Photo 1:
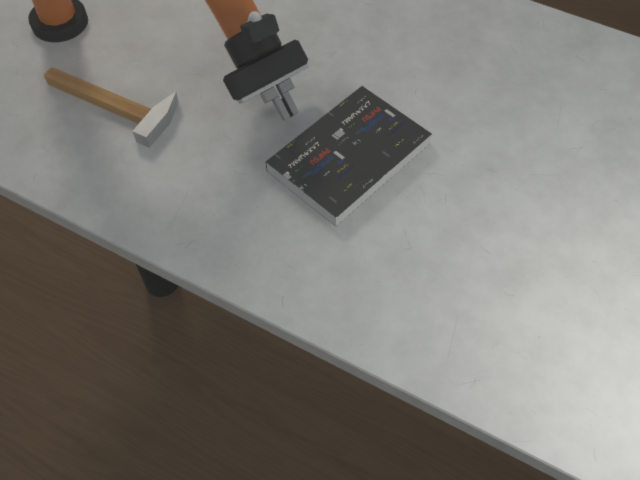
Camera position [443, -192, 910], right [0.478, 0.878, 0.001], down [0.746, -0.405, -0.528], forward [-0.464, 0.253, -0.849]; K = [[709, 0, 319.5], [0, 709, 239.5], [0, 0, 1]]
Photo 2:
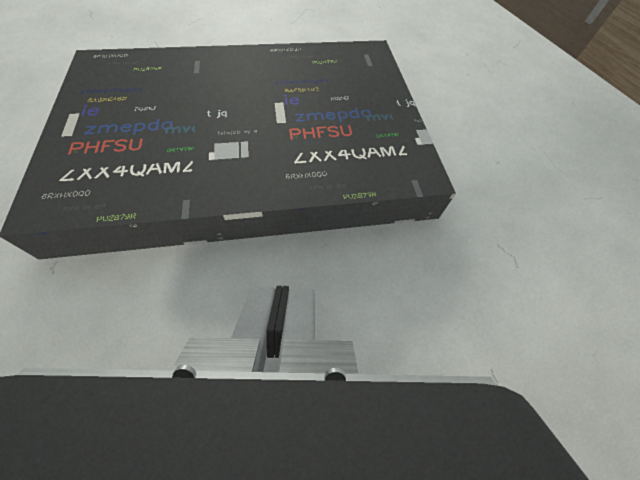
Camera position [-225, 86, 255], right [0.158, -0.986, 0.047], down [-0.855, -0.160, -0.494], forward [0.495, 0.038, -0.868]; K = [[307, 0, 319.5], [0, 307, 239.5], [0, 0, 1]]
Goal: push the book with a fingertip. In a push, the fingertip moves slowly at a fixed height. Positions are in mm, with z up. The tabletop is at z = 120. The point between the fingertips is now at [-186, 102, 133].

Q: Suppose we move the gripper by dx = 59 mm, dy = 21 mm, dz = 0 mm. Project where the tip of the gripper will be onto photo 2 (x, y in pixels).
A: [267, 179]

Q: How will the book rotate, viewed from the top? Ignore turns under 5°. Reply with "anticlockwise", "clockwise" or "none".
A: none
